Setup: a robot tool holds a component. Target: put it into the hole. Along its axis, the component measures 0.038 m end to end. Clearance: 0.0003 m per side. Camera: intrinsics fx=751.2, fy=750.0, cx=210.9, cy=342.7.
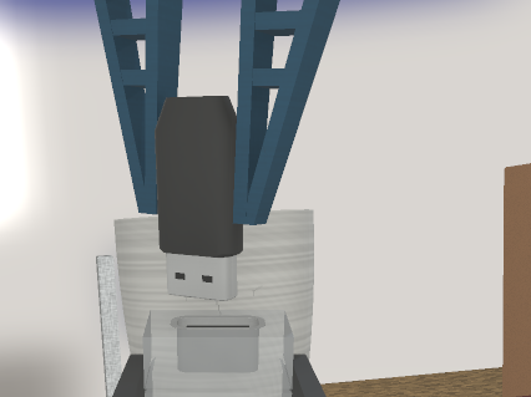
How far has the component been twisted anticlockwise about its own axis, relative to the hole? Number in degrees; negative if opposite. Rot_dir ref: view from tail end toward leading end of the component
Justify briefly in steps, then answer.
Across its leading end, its midline runs from x=172, y=291 to x=233, y=298
Matched to the hole, that would run from x=165, y=295 to x=238, y=294
So it's rolled about 32° clockwise
Answer: -32
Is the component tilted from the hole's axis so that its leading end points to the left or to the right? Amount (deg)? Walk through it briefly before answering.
Leading end at x=201, y=295
30 mm back along its center line: x=198, y=142
If it were straight, that would be at x=201, y=142
The difference has a component of 3.2 px to the left
At about 5.24 px/mm, that's 3.2 / 5.24 = 0.6 mm
Its tail end leans asin(0.6 / 30) = 1° that way, so its leading end points to the right
Answer: 1° right
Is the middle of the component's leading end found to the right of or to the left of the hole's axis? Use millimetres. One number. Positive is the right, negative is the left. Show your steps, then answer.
Leading end at x=201, y=295, hole at x=217, y=322
Gap along the axis ≈ 1.9 mm
Pushed straight in, it lands at x=202, y=303
Its miss has a component of 15.9 px to the left
Scale that way ≈ 5.12 px/mm
Offset = 15.9 / 5.12 = 3.1 mm
Answer: -3.1
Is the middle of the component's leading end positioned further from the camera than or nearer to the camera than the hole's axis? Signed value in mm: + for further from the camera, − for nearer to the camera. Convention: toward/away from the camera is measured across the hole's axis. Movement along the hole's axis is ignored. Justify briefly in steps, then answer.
Leading end at x=201, y=295, hole at x=217, y=322
Gap along the axis ≈ 1.9 mm
Pushed straight in, it lands at x=202, y=303
Its miss has a component of 18.5 px further from the camera
Scale that way ≈ 1.41 px/mm
Offset = 18.5 / 1.41 = 13.1 mm
Answer: 13.1
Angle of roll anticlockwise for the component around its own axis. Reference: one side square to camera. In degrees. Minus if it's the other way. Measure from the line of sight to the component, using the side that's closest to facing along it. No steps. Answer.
-33
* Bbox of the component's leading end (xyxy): [163, 288, 240, 302]
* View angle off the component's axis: 77°
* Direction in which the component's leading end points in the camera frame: [0.02, 0.96, 0.29]
